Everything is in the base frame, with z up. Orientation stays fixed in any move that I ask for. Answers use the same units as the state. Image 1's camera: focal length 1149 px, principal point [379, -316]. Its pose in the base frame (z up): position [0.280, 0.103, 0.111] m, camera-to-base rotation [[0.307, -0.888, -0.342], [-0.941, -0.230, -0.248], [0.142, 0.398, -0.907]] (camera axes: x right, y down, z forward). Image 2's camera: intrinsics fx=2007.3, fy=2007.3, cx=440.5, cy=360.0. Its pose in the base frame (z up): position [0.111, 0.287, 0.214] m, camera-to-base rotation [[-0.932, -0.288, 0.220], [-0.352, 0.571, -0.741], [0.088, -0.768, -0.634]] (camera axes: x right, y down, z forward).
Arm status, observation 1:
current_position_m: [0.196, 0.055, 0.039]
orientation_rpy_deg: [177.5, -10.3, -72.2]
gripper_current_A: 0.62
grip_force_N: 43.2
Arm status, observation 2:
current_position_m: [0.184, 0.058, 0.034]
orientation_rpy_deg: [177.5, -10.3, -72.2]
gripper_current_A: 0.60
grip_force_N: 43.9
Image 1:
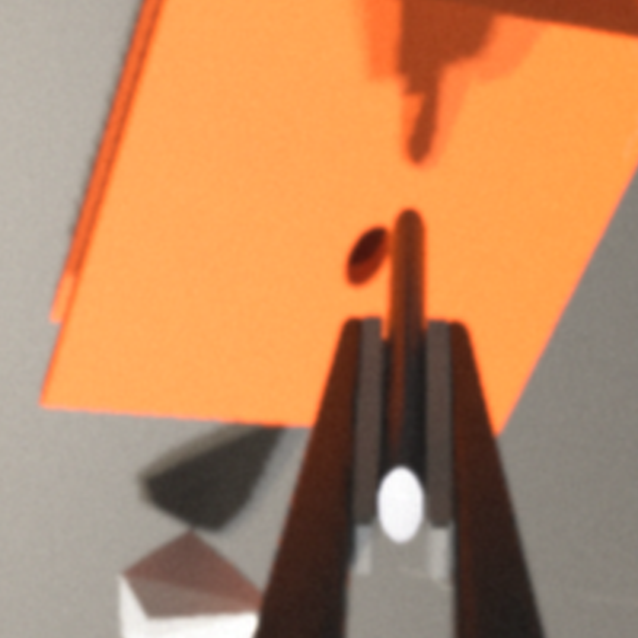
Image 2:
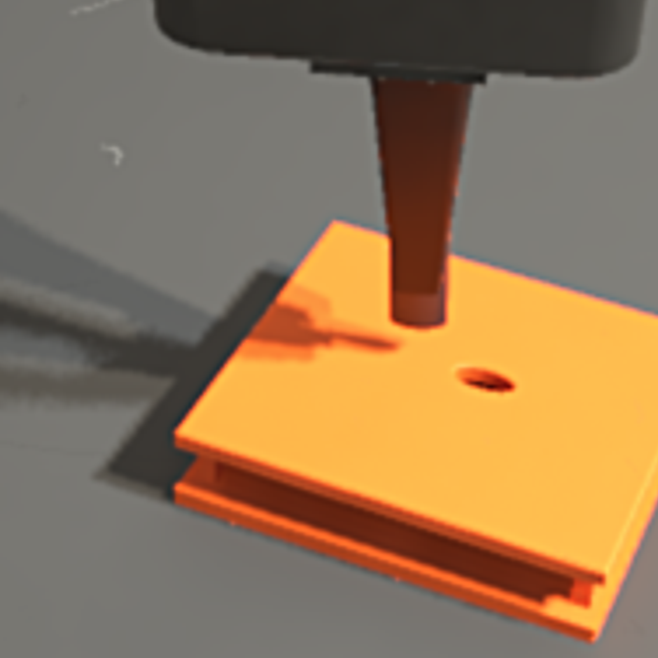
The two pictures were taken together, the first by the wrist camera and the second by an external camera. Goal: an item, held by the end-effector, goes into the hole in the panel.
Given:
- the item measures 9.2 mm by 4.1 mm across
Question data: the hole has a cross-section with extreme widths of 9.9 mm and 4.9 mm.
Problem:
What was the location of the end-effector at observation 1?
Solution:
[0.196, 0.055, 0.039]

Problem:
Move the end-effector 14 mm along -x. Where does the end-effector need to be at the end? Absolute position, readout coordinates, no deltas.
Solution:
[0.170, 0.058, 0.034]

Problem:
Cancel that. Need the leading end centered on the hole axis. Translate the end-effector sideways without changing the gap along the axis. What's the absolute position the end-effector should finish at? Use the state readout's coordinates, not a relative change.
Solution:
[0.172, 0.058, 0.034]
